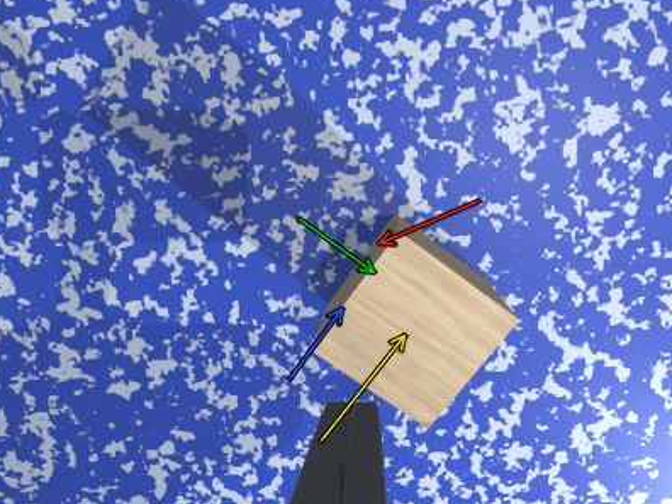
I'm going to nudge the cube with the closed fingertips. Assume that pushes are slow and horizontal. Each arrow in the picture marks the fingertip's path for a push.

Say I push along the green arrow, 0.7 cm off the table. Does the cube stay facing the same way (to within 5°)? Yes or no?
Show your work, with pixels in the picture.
The push goes from (298, 218) to (373, 272).
In the picture, it goes mostly right.
The center of mass is at (410, 310). Projected to the push's height, it's at (408, 298).
The push's line passes through the center of mass.
Pushing right, through the center of mass, slides it with almost no turn.
Answer: Yes
